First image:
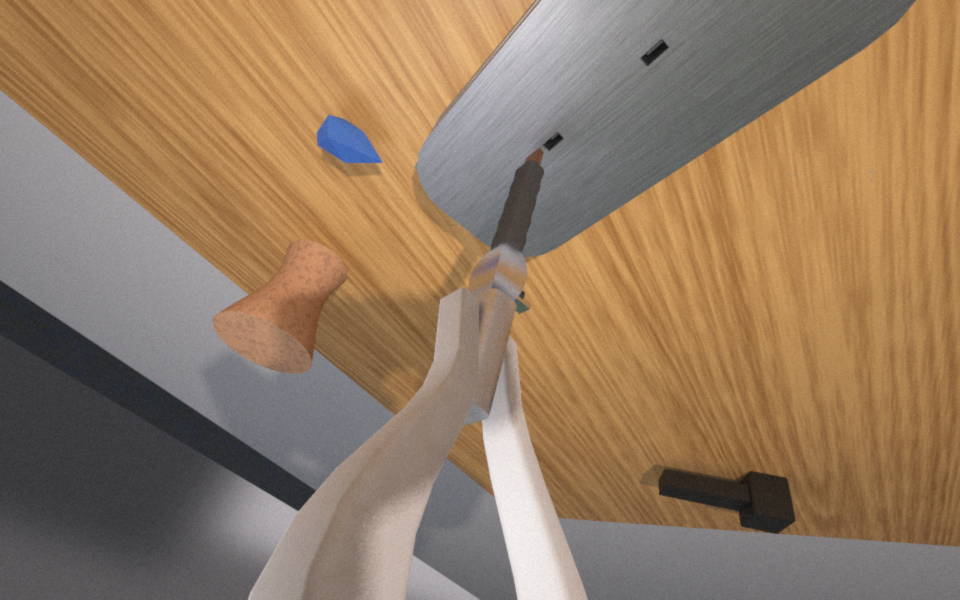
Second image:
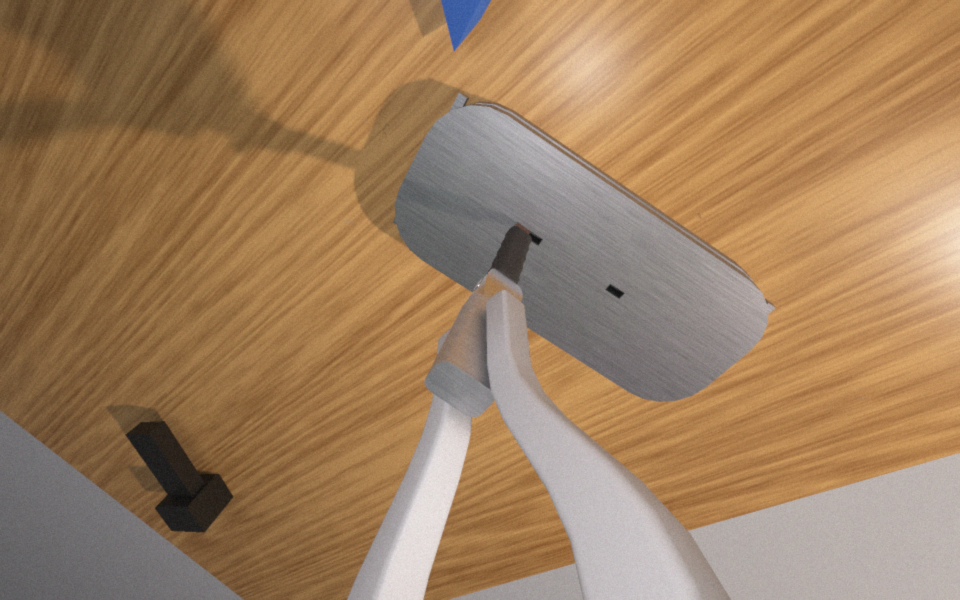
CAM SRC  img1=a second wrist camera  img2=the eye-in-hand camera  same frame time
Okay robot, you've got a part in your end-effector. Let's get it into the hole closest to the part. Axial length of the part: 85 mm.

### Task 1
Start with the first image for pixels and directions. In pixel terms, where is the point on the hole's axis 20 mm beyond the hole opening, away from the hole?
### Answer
(542, 180)

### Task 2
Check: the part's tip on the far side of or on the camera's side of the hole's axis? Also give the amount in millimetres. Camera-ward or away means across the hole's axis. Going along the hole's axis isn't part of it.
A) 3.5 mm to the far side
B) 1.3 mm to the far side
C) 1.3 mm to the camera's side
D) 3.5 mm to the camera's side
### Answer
A

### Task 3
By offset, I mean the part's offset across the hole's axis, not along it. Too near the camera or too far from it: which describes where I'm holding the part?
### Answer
Too far from it.

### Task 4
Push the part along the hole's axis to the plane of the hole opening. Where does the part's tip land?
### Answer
(536, 148)

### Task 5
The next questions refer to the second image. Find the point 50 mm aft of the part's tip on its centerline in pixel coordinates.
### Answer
(495, 296)

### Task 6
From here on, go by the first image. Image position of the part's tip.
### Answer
(535, 154)

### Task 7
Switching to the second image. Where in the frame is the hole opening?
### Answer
(533, 237)

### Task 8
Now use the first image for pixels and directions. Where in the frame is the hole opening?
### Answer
(553, 141)

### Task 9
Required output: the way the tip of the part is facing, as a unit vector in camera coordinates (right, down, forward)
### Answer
[0.24, -0.74, 0.63]

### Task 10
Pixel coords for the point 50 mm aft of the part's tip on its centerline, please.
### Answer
(498, 274)

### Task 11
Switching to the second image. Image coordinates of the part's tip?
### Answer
(522, 228)

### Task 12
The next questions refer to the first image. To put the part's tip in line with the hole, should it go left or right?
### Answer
right

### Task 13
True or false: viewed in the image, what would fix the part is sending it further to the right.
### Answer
True

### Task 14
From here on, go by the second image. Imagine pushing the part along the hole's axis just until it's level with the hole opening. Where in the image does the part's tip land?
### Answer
(523, 225)
